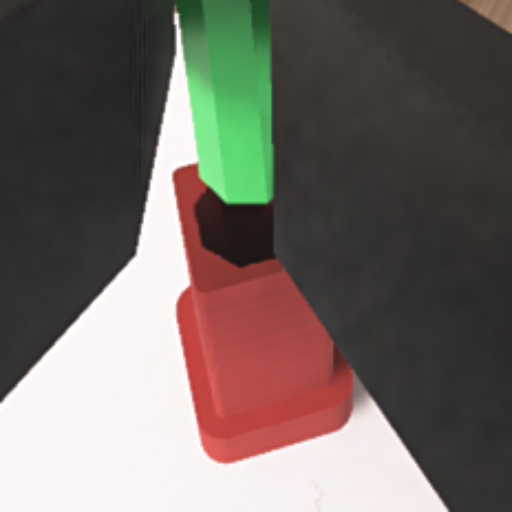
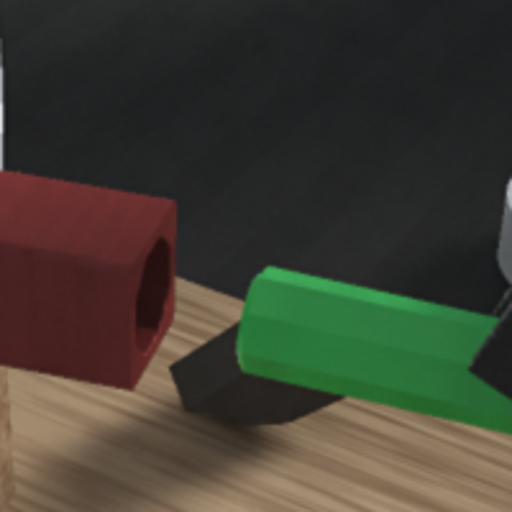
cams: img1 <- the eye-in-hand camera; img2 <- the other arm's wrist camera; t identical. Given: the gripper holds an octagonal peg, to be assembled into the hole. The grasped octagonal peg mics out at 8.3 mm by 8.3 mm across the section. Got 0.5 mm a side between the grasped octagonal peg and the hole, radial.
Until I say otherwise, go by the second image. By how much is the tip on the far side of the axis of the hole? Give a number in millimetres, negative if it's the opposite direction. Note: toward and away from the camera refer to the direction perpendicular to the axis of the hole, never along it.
-0.4
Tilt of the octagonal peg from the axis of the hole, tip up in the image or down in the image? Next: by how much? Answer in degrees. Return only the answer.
up, 2°
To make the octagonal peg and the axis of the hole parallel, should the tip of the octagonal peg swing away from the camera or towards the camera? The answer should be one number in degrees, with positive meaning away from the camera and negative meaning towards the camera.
1
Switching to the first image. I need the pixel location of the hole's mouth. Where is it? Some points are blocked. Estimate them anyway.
(249, 212)
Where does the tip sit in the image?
(249, 162)
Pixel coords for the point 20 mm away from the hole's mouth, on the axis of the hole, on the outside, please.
(237, 91)
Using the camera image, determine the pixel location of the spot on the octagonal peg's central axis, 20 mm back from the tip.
(235, 19)
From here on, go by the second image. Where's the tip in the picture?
(249, 317)
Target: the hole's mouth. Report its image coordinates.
(153, 295)
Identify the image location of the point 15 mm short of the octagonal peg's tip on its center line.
(426, 358)
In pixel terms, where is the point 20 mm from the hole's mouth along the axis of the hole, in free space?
(387, 339)
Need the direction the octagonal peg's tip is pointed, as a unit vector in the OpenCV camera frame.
[-0.96, -0.24, 0.14]
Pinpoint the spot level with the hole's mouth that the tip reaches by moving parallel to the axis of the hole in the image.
(151, 299)
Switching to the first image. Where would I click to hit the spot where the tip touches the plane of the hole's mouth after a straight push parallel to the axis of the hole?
(254, 210)
